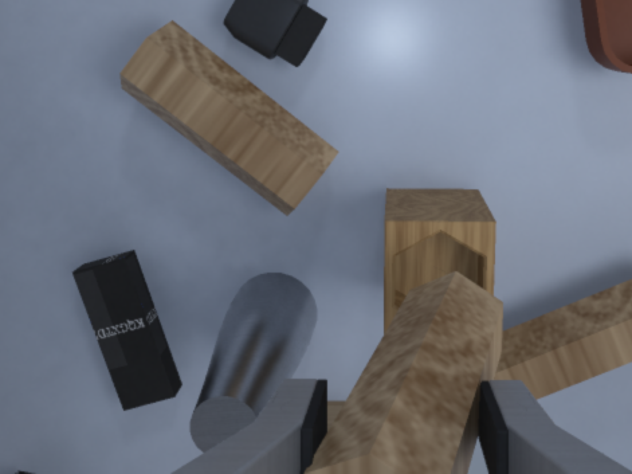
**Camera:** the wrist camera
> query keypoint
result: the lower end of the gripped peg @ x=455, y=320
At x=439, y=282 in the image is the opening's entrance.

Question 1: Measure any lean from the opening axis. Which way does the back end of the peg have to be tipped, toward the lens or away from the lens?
Toward the lens

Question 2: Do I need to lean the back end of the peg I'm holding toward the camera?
Yes.

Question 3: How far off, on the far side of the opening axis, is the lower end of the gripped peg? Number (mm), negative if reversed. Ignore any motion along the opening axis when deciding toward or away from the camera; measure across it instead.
3

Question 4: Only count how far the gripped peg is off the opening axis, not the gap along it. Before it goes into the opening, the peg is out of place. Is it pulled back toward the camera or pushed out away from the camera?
Pushed out

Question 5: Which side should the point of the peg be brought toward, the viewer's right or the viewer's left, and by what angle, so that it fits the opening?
The viewer's left, 18°

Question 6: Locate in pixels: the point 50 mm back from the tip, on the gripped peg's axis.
x=408, y=431

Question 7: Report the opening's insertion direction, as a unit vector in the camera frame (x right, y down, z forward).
[0.00, -0.16, 0.99]

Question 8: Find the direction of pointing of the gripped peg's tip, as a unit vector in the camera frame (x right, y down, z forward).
[0.29, -0.29, 0.91]

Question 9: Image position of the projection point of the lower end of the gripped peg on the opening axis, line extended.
x=444, y=313

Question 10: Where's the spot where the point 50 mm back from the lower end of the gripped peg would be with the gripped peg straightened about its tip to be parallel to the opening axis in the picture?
x=474, y=408

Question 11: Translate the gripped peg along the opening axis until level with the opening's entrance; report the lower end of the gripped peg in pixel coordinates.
x=448, y=287
